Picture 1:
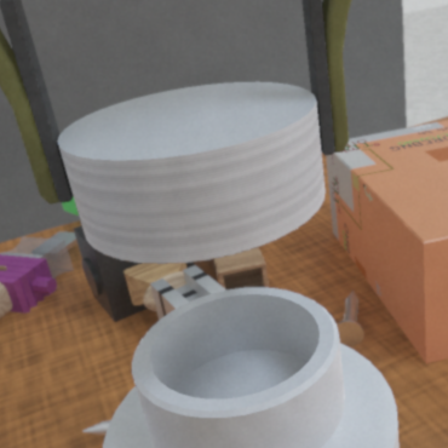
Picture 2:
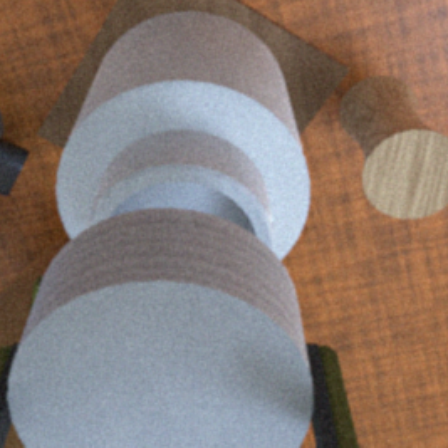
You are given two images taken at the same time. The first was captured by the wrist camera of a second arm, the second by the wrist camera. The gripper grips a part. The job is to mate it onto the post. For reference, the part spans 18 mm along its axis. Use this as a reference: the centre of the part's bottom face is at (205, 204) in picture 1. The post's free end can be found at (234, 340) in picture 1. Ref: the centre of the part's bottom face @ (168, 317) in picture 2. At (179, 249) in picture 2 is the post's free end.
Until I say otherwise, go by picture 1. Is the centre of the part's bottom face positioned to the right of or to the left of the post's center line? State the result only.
Left
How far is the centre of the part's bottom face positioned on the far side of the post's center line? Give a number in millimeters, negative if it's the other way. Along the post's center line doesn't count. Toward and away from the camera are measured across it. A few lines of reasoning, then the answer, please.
Picture 1: leading end at (205, 204), post at (234, 340)
Picture 2: leading end at (168, 317), post at (179, 249)
Let g be the gap along the axis, d the offset away from picture 1's camera, and s the offset to the right in picture 1
s ≈ -0.6 mm
In picture 1 it looks 26.7 mm out along the axis: 0.82 g + 0.58 d = 26.7
In picture 2 it looks 11.7 mm out along the axis: 0.61 g - 0.79 d - 0.06 s = 11.7
Solving: g = 27.8 mm, d = 6.7 mm
=> 6.7
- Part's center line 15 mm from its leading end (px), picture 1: (191, 130)
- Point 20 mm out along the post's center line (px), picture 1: (218, 255)
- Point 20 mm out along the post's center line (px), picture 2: (174, 315)
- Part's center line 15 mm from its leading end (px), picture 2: (162, 387)
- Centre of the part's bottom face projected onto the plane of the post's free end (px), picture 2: (176, 223)
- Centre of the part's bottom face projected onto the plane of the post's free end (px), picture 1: (228, 322)
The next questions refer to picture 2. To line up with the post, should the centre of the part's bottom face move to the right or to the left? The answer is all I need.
Right
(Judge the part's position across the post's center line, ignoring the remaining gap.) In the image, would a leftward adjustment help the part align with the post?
No
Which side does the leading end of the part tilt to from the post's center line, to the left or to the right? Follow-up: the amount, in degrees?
0°
